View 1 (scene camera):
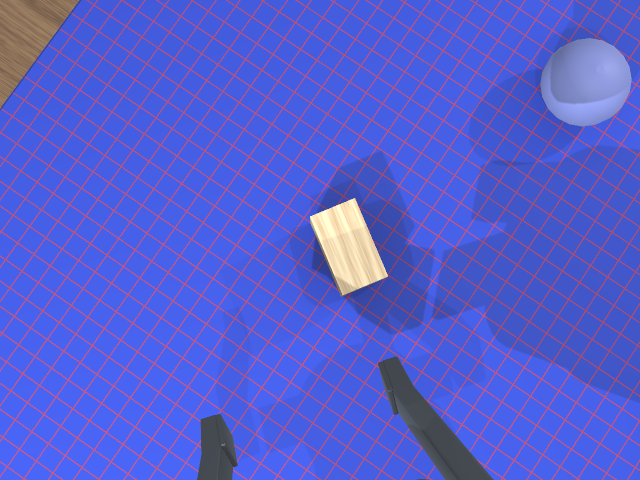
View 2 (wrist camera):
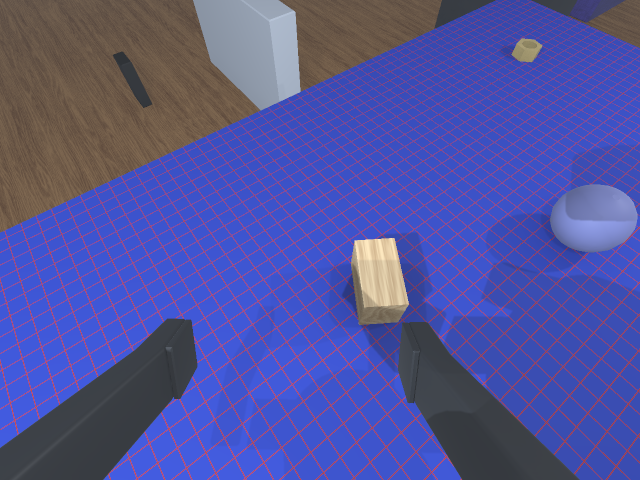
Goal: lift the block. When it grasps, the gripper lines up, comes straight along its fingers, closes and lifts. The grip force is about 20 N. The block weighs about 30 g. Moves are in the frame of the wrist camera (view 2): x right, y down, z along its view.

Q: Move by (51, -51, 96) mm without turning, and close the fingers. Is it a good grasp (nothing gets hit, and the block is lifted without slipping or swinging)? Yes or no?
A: No

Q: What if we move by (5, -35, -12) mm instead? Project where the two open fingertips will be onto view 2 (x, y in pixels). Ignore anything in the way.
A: (195, 249) and (422, 251)

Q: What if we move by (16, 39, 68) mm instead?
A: (267, 375) and (400, 377)

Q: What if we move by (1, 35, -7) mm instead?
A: (192, 448) and (408, 452)

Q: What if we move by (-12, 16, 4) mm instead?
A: (168, 381) and (366, 384)
